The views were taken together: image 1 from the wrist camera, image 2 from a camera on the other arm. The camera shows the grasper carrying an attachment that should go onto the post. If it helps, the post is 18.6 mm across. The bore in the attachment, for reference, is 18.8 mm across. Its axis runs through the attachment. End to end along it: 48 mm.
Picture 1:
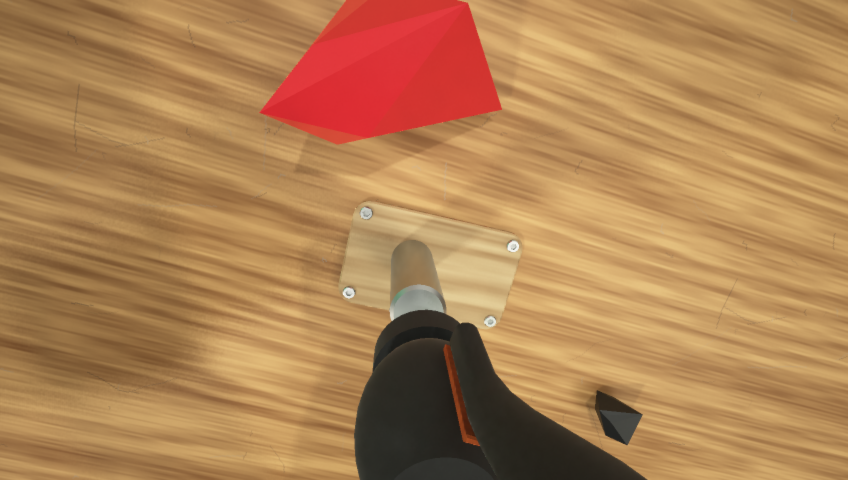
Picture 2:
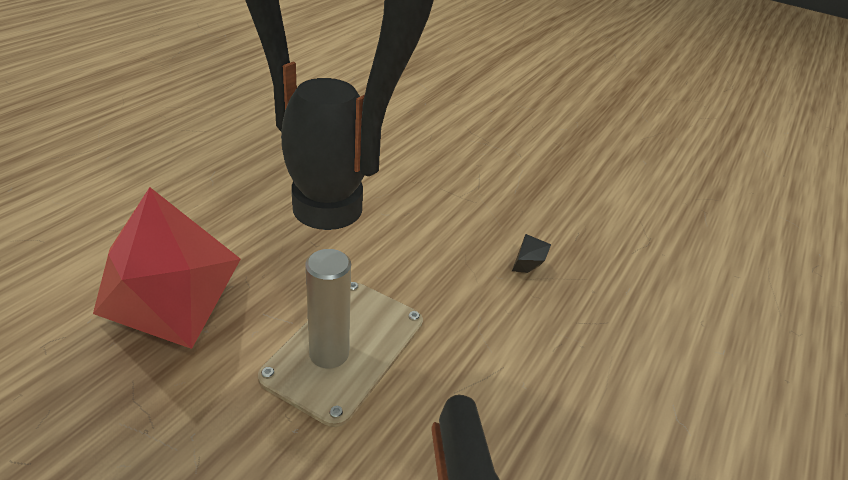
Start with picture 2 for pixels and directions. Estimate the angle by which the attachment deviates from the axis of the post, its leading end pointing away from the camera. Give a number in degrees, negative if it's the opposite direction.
0

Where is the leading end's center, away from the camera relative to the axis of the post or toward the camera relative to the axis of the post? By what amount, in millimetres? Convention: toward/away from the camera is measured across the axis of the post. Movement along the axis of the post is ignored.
Away, 0.1 mm
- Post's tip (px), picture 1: (418,312)
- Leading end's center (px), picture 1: (423,354)
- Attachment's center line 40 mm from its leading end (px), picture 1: (437,469)
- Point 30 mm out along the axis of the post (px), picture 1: (424,360)
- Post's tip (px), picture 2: (328,261)
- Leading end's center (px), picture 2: (327,208)
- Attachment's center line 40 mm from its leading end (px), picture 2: (326,113)
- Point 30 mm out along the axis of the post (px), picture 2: (327,202)
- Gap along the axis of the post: 27.1 mm
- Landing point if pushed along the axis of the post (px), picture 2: (328,261)
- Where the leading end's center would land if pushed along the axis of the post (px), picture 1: (418,312)
